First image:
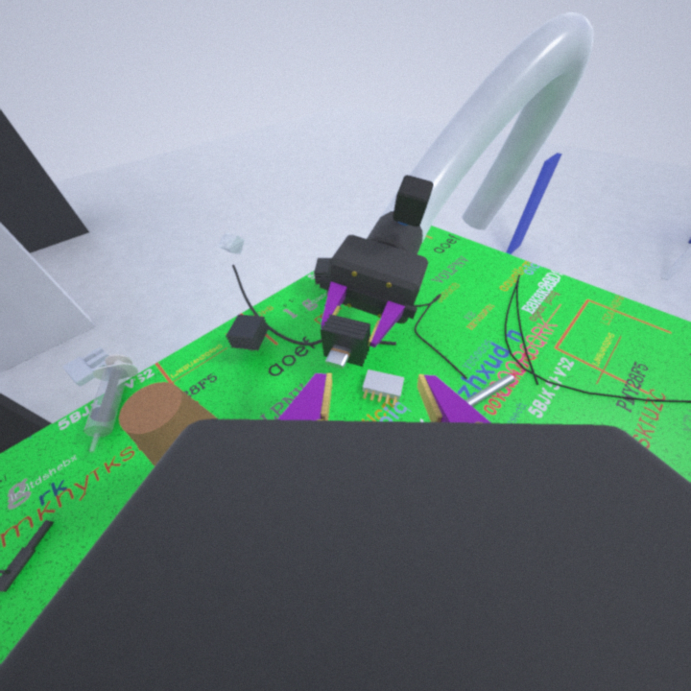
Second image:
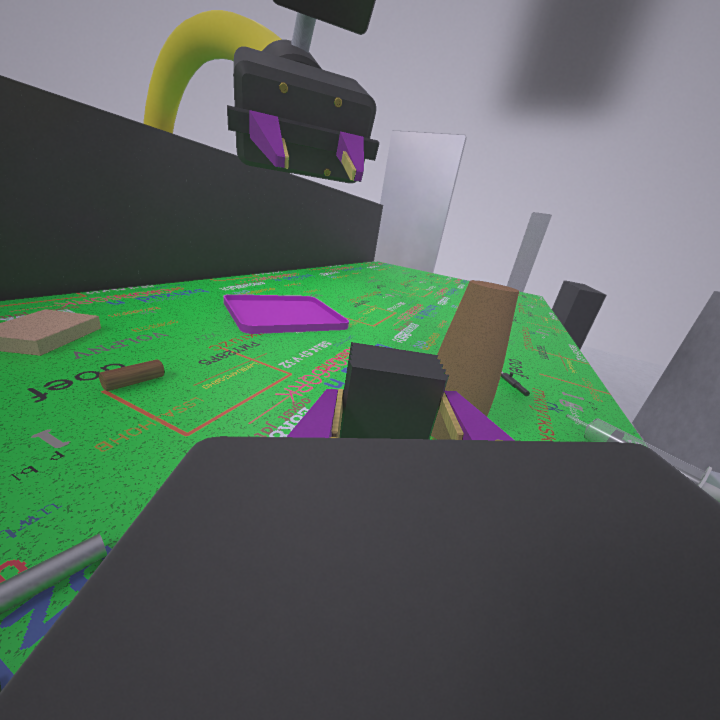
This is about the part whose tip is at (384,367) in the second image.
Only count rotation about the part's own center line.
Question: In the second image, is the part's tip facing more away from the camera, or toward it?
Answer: Away
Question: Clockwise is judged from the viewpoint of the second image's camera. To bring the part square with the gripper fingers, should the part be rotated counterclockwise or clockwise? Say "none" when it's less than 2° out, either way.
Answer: Counterclockwise
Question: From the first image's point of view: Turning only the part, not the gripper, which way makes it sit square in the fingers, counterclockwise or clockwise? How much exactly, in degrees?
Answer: Clockwise, 8.5°
